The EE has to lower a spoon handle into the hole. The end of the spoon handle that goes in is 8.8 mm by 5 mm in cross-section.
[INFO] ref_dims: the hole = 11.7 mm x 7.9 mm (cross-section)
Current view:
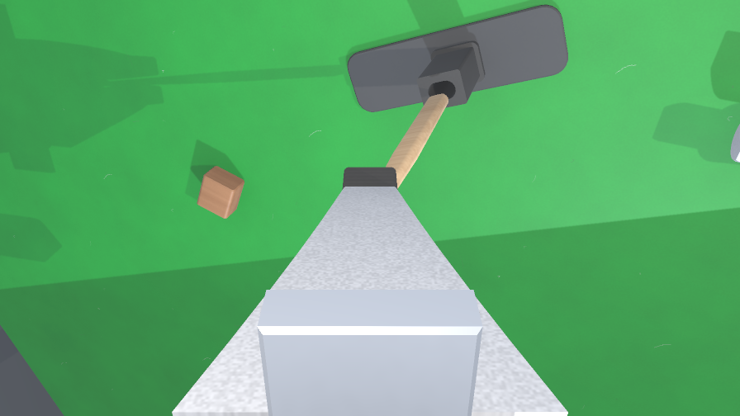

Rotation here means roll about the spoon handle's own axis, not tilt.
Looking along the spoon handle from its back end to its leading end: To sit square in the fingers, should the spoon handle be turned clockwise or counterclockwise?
Clockwise

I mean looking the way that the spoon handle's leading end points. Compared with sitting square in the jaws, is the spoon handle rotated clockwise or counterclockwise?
Counterclockwise

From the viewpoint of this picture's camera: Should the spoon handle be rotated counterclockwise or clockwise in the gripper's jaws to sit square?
Clockwise
